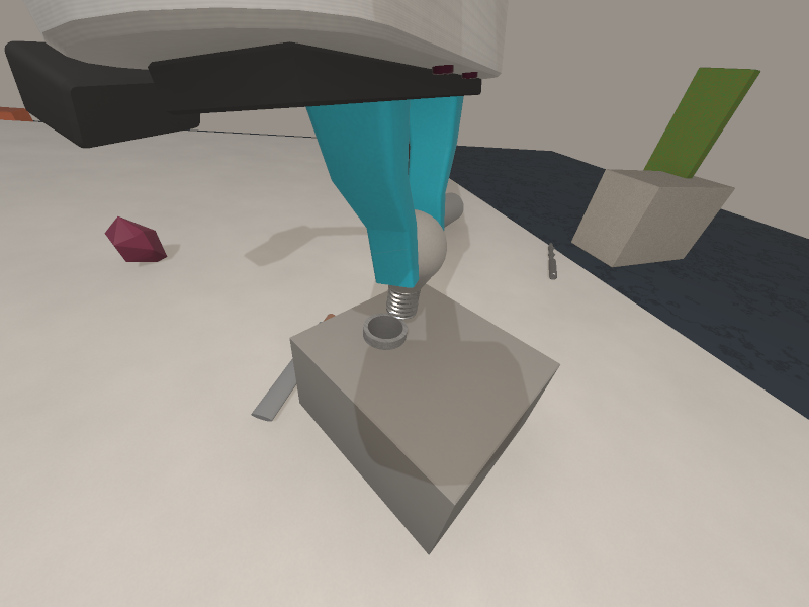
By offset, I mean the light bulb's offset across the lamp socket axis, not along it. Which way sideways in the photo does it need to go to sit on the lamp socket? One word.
left

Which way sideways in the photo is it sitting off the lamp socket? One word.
right

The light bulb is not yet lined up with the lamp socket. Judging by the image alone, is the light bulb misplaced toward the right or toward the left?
Toward the right

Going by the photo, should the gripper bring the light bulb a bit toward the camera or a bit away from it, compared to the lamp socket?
A bit toward the camera, 10.4 mm.
